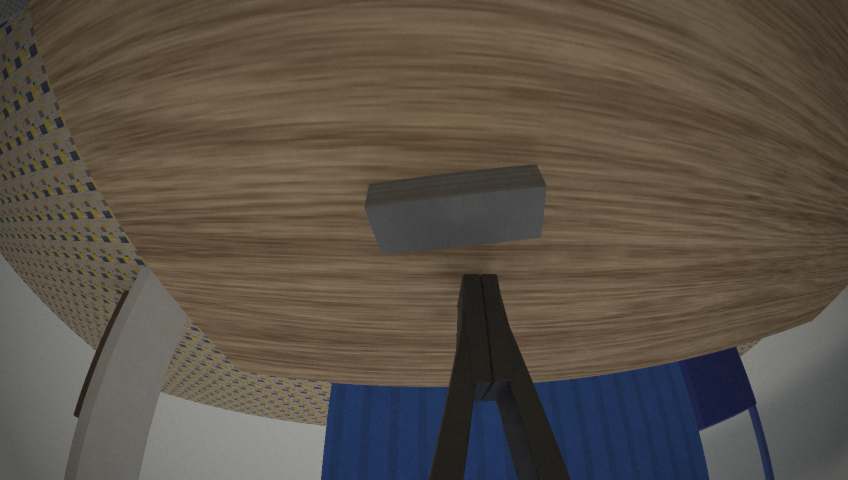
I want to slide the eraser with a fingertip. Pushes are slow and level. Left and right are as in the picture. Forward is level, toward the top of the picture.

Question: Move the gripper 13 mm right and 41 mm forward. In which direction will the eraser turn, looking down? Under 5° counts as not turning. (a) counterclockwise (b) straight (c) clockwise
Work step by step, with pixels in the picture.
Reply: The push goes from (476, 290) to (534, 209).
In the picture, it goes mostly up.
The center of mass is at (457, 210).
The push's line passes right of the center of mass.
Pushing up, right of the center of mass, turns it counterclockwise.
Answer: a
